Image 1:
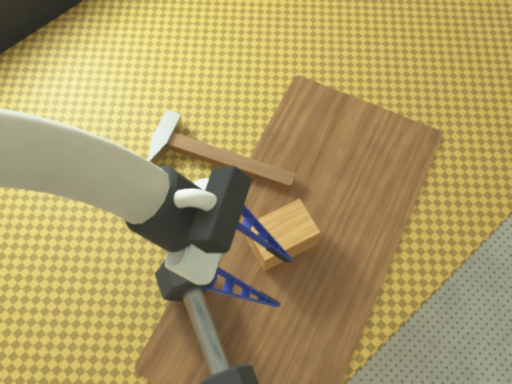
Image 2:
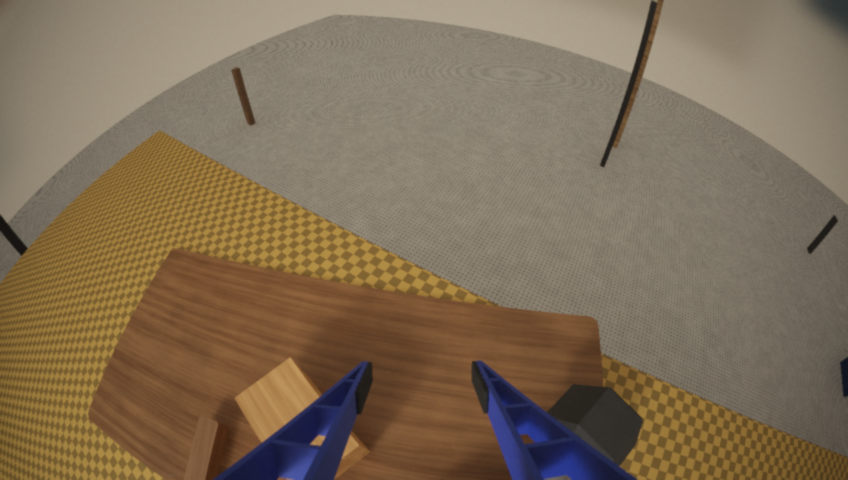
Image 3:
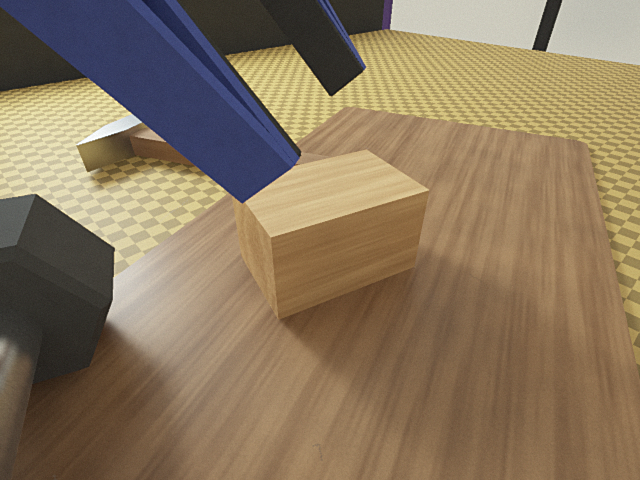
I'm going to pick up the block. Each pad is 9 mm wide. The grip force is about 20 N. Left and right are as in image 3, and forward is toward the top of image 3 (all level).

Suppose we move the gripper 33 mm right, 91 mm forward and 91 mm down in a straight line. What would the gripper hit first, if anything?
The block
